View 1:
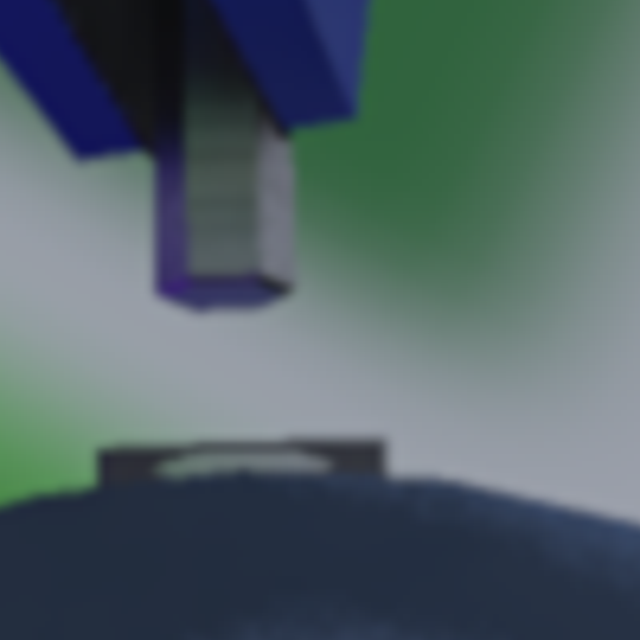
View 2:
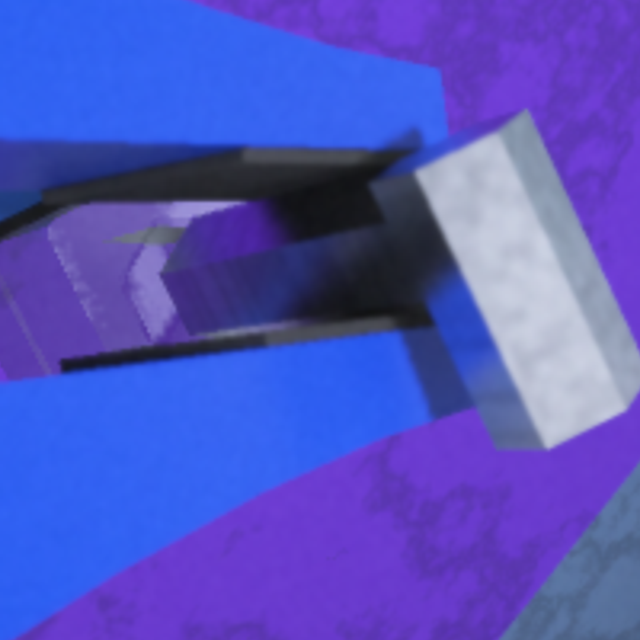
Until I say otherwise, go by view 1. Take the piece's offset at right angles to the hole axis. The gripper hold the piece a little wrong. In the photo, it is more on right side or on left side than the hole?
Left side

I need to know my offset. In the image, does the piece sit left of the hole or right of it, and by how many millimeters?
Left of it, 1 mm

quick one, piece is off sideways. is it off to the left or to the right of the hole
to the left

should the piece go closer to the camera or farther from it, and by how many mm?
farther from the camera, 3 mm

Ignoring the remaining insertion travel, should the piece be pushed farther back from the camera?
Yes.
